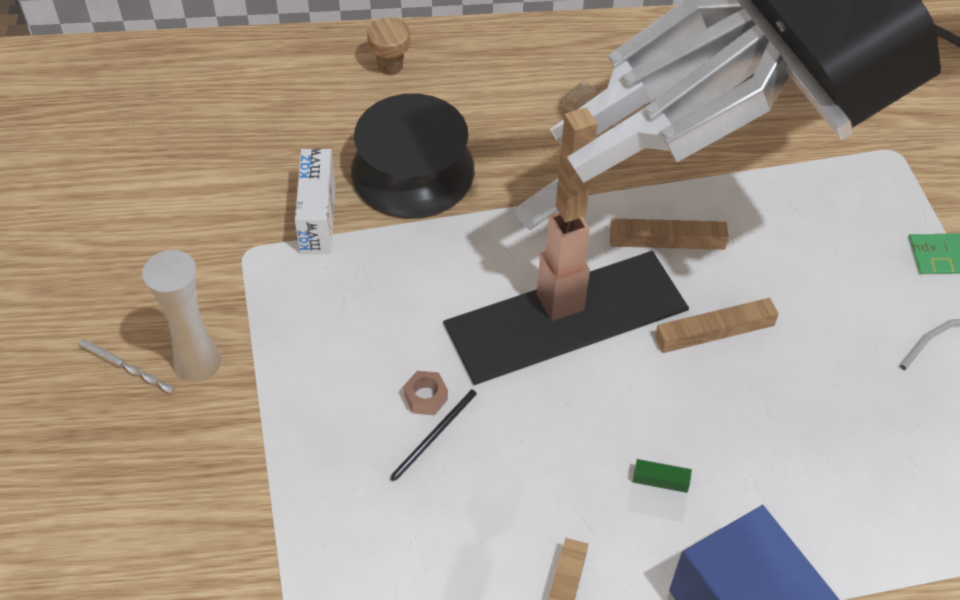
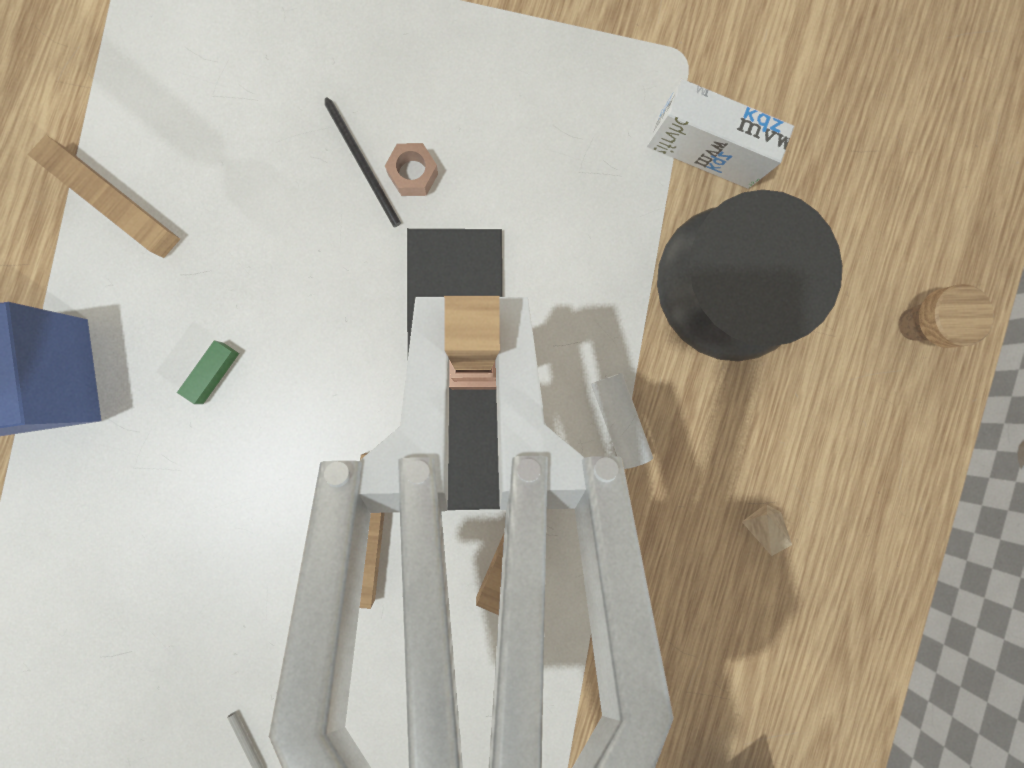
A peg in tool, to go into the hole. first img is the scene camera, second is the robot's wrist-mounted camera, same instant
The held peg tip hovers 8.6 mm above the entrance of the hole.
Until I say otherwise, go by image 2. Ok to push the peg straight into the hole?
Yes. It's lined up and straight, so guide it straight in.
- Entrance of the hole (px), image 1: [569, 221]
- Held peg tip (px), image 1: [570, 210]
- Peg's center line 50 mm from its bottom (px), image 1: [578, 139]
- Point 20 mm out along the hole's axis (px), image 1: [572, 194]
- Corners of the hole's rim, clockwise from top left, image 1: [553, 216], [574, 210], [585, 227], [563, 234]
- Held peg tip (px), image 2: [472, 352]
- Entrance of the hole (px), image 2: [473, 354]
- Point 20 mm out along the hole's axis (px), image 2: [473, 348]
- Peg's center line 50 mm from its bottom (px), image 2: [472, 331]
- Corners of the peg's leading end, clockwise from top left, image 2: [454, 334], [490, 334], [490, 369], [455, 370]
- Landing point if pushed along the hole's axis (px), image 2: [472, 354]
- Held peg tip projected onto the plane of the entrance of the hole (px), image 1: [569, 222]
